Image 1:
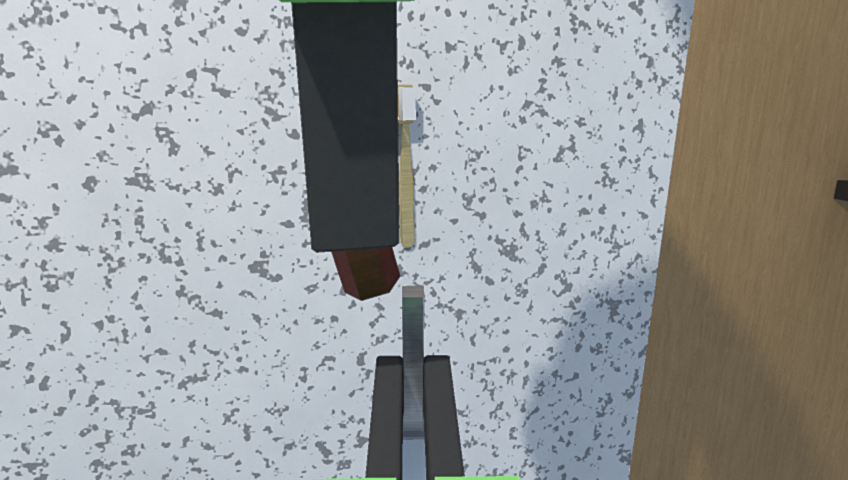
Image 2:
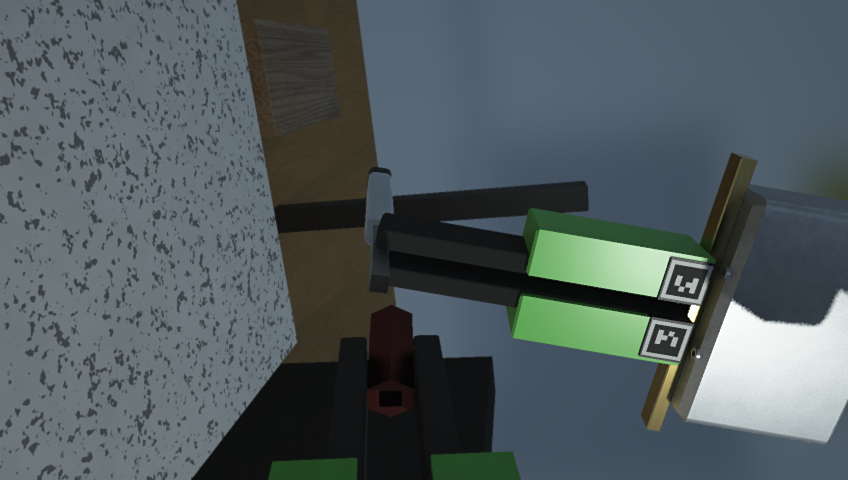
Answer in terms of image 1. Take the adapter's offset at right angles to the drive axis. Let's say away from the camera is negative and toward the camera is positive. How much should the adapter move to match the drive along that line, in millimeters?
-5.4 mm
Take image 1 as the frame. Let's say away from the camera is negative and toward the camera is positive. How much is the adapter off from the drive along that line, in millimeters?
+5.4 mm
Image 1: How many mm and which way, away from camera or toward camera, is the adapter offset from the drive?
5.4 mm toward the camera.
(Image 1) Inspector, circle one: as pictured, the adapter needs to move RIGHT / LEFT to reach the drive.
Right
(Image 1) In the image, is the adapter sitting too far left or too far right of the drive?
Left
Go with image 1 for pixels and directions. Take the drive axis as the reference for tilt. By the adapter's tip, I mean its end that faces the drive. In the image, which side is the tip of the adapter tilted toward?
Right
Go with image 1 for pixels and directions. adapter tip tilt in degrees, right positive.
13.1
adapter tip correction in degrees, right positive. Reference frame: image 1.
-13.1
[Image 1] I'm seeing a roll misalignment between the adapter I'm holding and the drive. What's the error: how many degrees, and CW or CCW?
9.2° CCW
